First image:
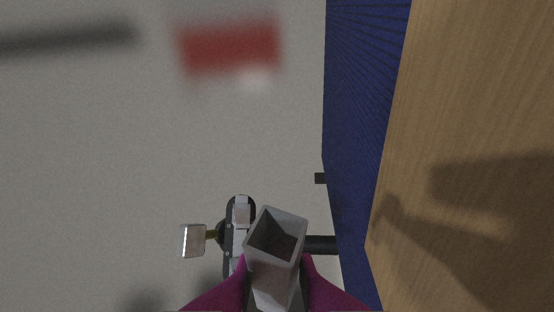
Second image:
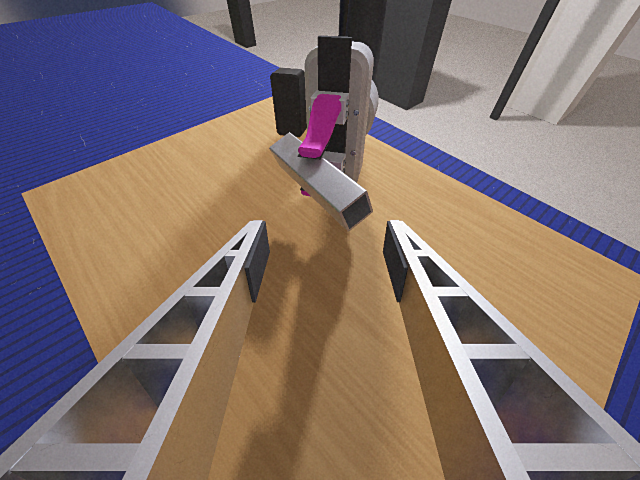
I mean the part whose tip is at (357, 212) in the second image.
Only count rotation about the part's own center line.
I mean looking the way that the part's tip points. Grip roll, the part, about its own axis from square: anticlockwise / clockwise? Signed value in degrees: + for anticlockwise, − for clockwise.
-23
